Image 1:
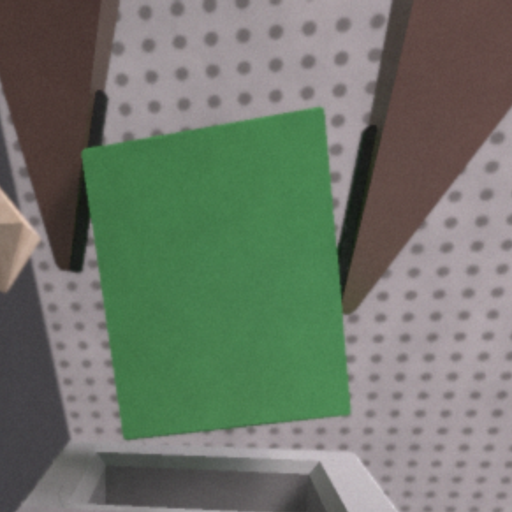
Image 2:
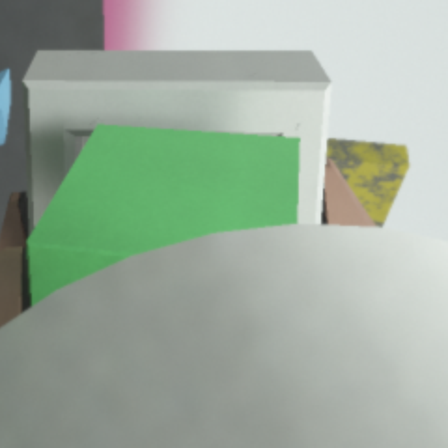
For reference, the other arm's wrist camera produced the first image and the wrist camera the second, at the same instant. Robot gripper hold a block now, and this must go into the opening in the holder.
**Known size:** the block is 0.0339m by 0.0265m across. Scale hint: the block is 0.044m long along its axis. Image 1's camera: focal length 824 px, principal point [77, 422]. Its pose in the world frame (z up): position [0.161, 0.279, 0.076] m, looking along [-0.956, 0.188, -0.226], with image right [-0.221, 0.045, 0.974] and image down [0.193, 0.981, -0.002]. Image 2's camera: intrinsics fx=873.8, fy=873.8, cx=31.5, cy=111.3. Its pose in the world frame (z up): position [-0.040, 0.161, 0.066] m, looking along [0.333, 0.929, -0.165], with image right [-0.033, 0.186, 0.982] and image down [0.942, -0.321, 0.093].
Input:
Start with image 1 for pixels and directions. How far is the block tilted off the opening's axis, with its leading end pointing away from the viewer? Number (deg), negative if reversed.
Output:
2
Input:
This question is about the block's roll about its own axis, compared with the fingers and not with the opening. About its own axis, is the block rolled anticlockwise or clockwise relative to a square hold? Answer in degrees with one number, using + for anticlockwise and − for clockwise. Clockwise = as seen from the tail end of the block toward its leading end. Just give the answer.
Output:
0
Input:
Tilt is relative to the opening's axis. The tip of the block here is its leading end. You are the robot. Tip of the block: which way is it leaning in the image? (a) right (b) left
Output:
a
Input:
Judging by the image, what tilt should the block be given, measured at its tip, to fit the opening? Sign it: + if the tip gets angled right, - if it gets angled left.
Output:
-9°
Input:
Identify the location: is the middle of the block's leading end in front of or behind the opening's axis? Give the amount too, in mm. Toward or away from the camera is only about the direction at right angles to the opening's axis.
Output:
7.2 mm behind
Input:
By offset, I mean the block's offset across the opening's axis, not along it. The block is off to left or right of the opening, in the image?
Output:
Right
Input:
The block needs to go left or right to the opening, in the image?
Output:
Left
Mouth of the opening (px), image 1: [205, 479]
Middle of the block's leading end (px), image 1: [232, 410]
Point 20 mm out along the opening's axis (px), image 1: [210, 355]
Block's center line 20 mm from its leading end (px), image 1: [217, 289]
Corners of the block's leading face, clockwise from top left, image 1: [139, 406], [323, 384], [348, 415], [126, 440]
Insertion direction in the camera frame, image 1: [0.00, 0.98, 0.20]
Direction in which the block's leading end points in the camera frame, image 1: [0.15, 0.97, 0.20]
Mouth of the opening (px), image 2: [170, 211]
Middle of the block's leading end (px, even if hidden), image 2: [194, 200]
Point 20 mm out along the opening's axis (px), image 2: [171, 262]
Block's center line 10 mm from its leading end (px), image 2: [187, 226]
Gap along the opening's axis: 10.2 mm
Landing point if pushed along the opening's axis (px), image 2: [192, 177]
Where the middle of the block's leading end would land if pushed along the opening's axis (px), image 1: [229, 469]
